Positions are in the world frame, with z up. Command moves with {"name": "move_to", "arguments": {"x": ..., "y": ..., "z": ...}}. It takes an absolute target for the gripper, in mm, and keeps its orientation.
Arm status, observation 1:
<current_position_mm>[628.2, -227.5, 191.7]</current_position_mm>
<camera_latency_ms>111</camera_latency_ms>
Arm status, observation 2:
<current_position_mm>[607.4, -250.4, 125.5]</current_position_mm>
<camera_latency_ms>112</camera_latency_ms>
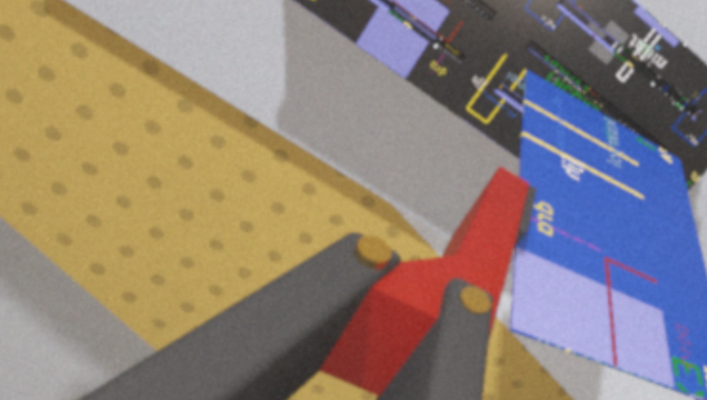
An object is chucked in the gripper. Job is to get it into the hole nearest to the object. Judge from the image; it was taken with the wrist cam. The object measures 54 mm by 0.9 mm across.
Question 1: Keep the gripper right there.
{"name": "move_to", "arguments": {"x": 607.4, "y": -250.4, "z": 125.5}}

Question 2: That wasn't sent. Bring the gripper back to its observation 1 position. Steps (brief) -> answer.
Now at [607.4, -250.4, 125.5]
Move by [20.8, 22.9, 66.2]
x: 607.4 + 20.8 = 628.2
y: -250.4 + 22.9 = -227.5
z: 125.5 + 66.2 = 191.7
Answer: {"name": "move_to", "arguments": {"x": 628.2, "y": -227.5, "z": 191.7}}
